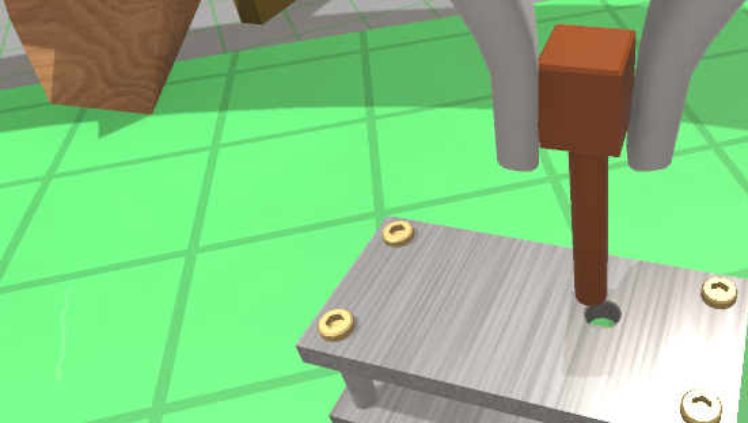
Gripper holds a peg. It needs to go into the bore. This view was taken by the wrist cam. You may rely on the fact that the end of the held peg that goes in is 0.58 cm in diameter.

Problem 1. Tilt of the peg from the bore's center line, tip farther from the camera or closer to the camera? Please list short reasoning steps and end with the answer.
Tip at [591, 295]
30 mm back along its center line: [588, 166]
If it were straight, that would be at [588, 160]
The difference has a component of 5.5 px closer to the camera
At about 4.13 px/mm, that's 5.5 / 4.13 = 1.3 mm
Its tail end leans asin(1.3 / 30) = 2° that way, so its tip points farther from the camera
So: farther
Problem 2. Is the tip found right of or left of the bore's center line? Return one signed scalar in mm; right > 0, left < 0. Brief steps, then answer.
Tip at [591, 295], bore at [602, 313]
Gap along the axis ≈ 4.9 mm
Pushed straight in, it lands at [591, 313]
Its miss has a component of 10.9 px left
Scale that way ≈ 5.53 px/mm
Offset = 10.9 / 5.53 = 2.0 mm
So: -2.0
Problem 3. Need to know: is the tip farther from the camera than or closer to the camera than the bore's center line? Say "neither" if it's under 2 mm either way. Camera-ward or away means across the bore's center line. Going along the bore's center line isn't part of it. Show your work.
Tip at [591, 295], bore at [602, 313]
Gap along the axis ≈ 4.9 mm
Pushed straight in, it lands at [591, 313]
Its miss has a component of 0.1 px farther from the camera
Scale that way ≈ 4.29 px/mm
Offset = 0.1 / 4.29 = 0.0 mm
So: neither
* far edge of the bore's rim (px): [602, 300]
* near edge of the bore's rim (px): [602, 327]
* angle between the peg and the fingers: 10°
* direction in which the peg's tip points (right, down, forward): [0.06, 0.73, 0.68]
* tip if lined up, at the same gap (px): [602, 295]
